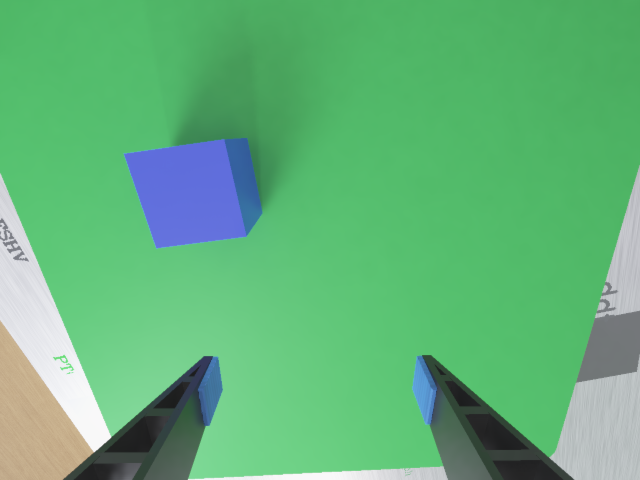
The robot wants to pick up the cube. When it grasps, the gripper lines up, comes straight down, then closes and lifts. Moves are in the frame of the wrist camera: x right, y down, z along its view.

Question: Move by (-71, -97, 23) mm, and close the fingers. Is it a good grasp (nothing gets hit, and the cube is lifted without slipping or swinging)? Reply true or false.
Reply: true

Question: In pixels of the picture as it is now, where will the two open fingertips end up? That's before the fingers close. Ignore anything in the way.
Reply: (91, 151) and (254, 151)
